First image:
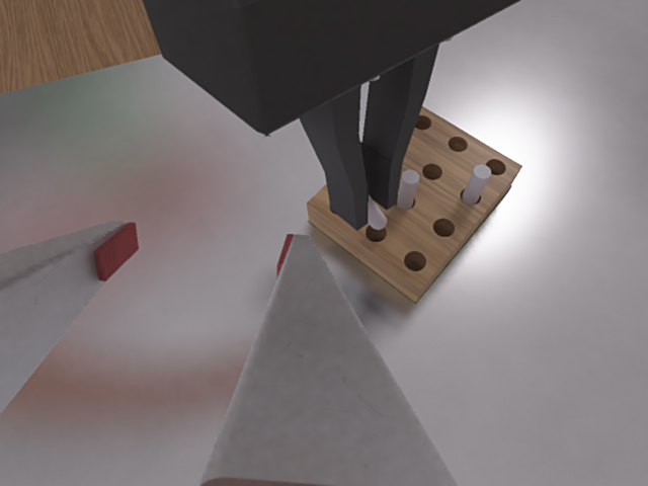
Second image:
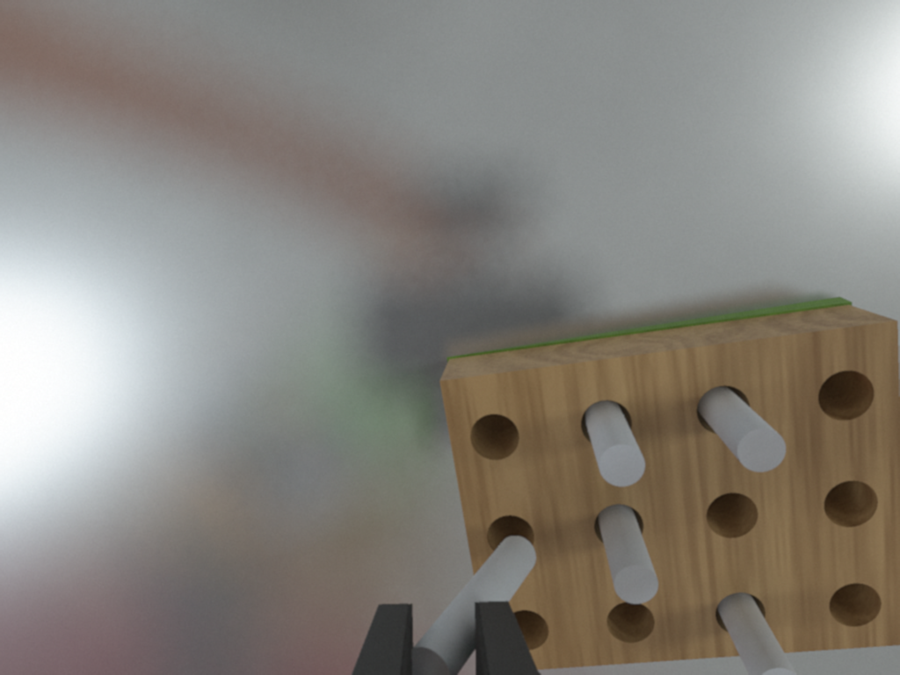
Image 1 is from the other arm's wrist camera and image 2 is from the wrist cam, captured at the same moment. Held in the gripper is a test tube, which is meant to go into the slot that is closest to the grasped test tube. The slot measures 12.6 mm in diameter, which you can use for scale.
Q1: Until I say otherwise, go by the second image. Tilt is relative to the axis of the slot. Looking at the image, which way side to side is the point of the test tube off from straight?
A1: Right

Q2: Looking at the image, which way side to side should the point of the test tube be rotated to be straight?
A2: Left

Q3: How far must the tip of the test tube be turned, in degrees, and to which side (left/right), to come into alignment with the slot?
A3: 21 degrees, left

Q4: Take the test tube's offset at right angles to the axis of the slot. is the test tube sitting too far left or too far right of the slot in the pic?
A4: too far right

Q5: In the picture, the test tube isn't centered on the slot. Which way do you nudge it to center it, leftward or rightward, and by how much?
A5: Leftward, 2 mm

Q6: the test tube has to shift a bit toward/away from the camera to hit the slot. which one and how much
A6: away, 1 mm
